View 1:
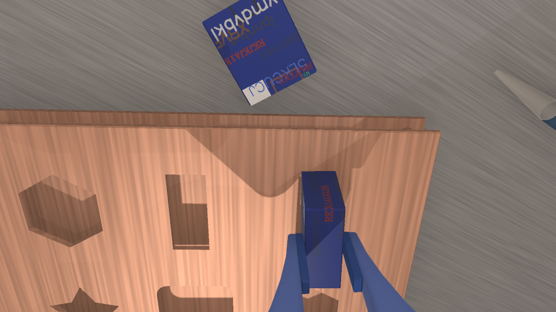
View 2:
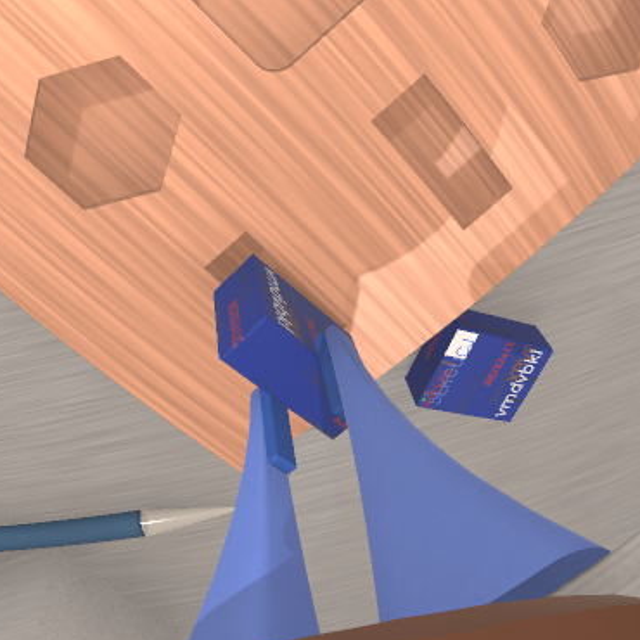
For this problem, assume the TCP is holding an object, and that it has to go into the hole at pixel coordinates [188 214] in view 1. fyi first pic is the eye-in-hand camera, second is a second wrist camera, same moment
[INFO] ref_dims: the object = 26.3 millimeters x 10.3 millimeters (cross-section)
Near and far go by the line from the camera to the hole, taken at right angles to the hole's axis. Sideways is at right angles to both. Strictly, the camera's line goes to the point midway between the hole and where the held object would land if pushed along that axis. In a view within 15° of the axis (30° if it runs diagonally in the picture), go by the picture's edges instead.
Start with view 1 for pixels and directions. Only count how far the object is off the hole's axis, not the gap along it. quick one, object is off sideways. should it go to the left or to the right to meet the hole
to the left
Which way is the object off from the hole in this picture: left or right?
right
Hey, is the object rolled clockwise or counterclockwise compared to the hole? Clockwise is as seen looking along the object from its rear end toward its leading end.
Counterclockwise
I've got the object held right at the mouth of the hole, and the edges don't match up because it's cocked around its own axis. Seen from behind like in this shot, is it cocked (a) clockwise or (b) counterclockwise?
b
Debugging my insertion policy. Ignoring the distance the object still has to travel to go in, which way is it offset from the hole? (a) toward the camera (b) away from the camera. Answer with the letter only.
a
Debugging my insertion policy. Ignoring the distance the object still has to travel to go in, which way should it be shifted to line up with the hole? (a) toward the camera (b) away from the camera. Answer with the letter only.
b
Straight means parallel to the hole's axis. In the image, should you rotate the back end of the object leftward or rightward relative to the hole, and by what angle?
Rightward, 2°
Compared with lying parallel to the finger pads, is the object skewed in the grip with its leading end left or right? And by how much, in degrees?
2° right
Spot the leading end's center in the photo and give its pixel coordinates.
(317, 207)
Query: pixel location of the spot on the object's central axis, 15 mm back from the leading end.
(321, 236)
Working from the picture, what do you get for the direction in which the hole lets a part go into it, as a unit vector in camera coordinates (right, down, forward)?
[-0.03, -0.41, 0.91]
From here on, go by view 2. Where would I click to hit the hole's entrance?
(446, 155)
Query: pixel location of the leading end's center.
(284, 313)
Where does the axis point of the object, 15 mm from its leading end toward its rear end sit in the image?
(296, 359)
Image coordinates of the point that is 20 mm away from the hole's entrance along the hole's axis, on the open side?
(490, 200)
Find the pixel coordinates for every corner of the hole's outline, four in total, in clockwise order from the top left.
(370, 121), (424, 73), (513, 188), (463, 230)
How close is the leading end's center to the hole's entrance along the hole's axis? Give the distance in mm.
0 mm
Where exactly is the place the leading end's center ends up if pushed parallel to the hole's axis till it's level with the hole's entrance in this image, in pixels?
(284, 312)
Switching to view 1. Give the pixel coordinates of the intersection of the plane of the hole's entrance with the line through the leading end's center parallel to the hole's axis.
(317, 206)
